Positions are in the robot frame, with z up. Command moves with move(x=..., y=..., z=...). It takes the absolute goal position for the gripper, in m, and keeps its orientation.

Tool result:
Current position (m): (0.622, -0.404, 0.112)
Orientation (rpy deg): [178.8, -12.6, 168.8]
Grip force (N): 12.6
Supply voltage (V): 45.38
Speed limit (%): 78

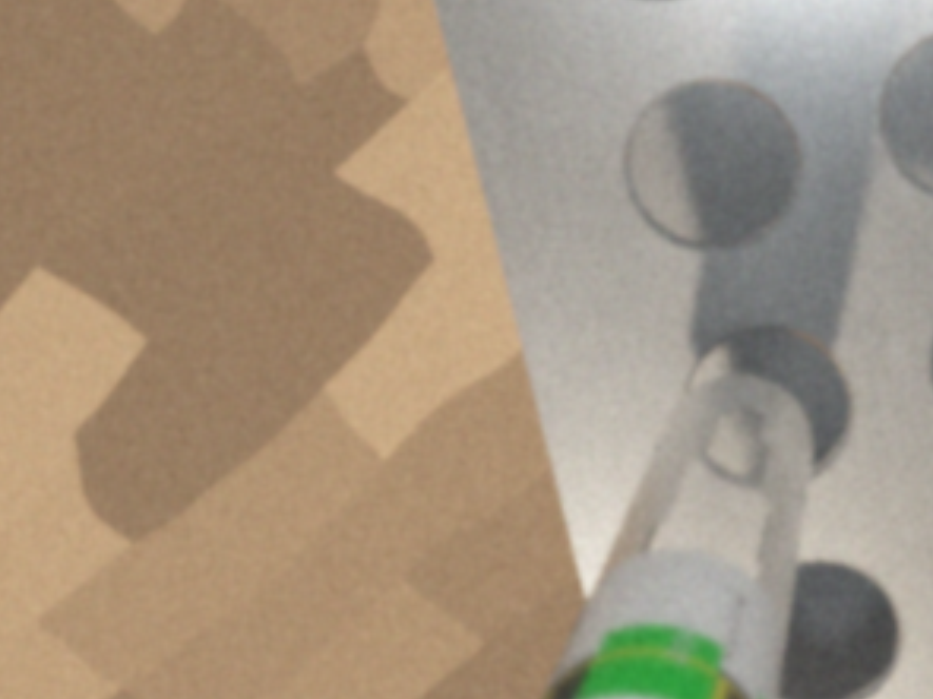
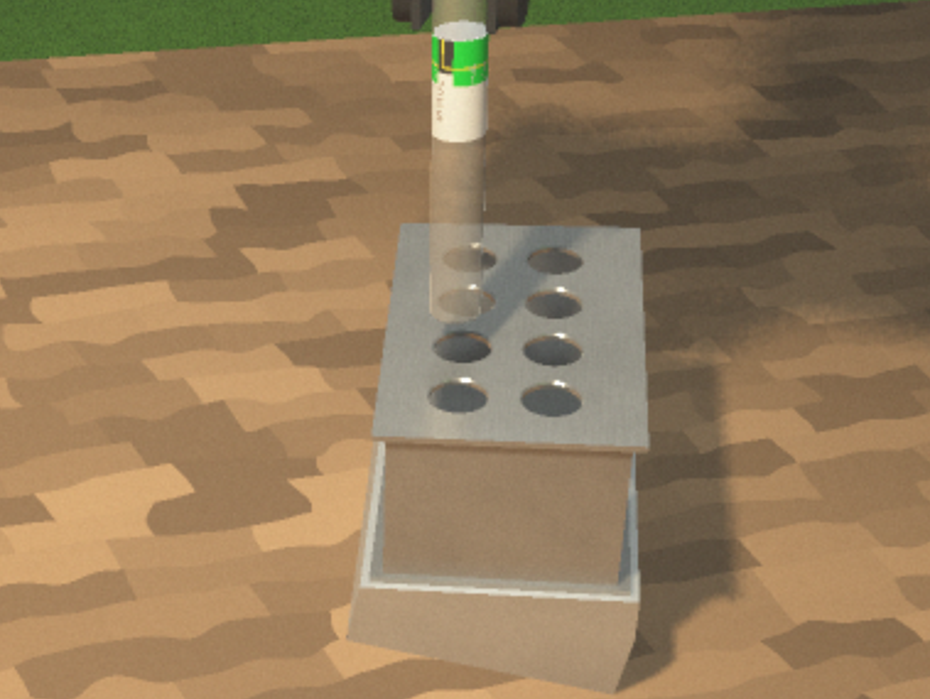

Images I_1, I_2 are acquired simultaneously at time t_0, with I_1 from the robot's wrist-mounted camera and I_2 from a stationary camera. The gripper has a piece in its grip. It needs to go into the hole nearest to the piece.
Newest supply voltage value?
45.38 V
